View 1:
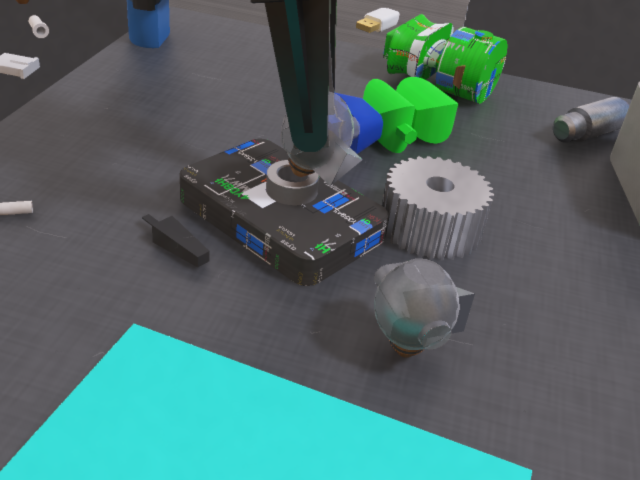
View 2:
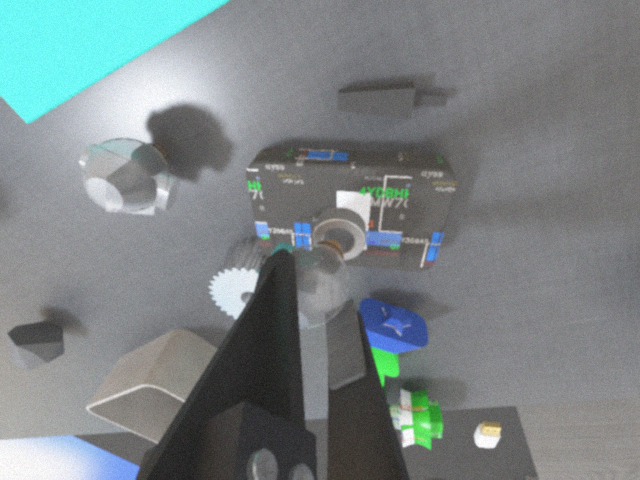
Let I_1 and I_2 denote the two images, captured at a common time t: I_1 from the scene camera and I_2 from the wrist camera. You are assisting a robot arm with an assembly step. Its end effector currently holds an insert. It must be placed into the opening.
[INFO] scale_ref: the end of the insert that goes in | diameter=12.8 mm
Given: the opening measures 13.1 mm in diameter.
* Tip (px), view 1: (298, 171)
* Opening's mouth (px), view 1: (293, 173)
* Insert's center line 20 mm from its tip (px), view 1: (315, 135)
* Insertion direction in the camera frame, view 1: [-0.10, 0.79, 0.60]
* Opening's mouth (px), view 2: (338, 241)
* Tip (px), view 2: (333, 245)
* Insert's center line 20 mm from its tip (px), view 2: (313, 279)
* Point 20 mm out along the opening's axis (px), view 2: (332, 275)
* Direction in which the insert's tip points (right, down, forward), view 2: [0.42, -0.64, 0.64]
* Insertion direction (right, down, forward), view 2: [0.15, -0.63, 0.76]
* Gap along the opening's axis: 1.0 mm
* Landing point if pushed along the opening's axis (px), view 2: (334, 243)
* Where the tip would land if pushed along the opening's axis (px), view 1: (298, 173)
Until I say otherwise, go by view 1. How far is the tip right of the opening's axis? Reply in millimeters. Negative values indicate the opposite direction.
2.3
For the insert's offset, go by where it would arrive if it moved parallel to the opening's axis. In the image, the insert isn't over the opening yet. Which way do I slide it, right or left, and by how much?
Left, 2.3 mm
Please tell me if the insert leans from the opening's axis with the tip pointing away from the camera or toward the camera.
Away
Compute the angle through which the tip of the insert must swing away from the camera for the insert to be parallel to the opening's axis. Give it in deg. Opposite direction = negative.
-7.8
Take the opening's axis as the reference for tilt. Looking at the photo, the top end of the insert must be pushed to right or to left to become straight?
left
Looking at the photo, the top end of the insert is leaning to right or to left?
right
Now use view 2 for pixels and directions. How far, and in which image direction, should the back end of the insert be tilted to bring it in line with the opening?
15.6° to the right
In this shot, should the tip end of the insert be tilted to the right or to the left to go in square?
It should be tilted to the left.
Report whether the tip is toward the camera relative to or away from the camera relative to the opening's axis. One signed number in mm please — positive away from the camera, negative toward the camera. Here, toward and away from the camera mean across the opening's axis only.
1.6
